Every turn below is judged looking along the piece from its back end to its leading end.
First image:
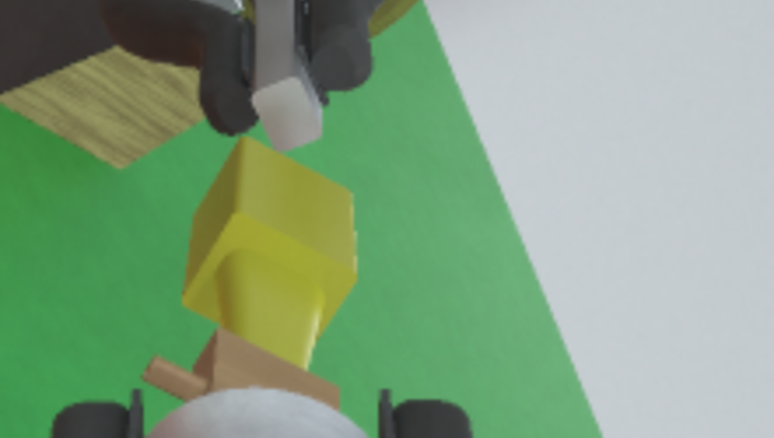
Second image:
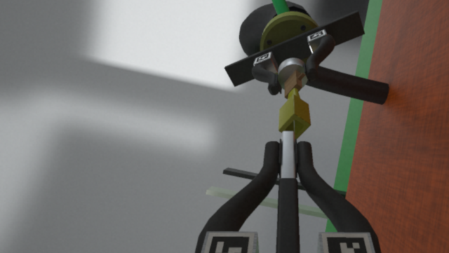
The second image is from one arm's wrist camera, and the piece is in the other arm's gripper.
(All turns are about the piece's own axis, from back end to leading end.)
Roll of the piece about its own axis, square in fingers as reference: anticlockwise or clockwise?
clockwise
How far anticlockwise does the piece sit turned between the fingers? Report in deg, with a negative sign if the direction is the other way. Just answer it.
-30
